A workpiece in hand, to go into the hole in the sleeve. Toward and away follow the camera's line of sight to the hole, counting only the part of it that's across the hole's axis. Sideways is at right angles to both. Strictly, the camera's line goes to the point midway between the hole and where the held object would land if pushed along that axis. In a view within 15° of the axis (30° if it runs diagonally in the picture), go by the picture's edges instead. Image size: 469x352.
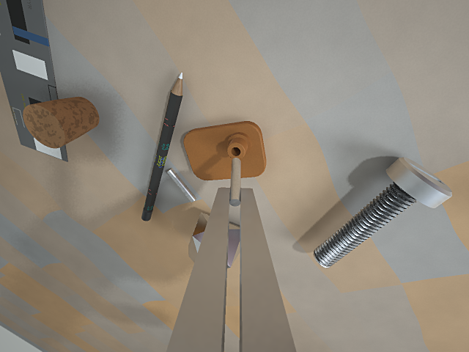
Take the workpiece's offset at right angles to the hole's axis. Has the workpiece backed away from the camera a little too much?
Yes
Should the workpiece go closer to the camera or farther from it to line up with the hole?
Closer
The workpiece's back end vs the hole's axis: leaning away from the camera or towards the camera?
Away
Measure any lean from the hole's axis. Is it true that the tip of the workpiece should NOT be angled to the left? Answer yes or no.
yes
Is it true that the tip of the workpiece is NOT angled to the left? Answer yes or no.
no
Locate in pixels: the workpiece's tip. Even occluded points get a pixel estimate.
(236, 161)
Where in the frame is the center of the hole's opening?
(235, 151)
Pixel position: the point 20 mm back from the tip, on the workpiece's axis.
(235, 185)
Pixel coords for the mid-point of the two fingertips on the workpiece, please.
(235, 191)
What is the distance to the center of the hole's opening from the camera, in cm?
13.7 cm
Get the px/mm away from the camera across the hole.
1.5
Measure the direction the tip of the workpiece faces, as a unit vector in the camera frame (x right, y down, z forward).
[0.02, -0.66, 0.75]
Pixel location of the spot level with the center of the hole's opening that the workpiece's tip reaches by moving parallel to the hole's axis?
(238, 155)
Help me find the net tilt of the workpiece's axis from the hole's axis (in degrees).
15
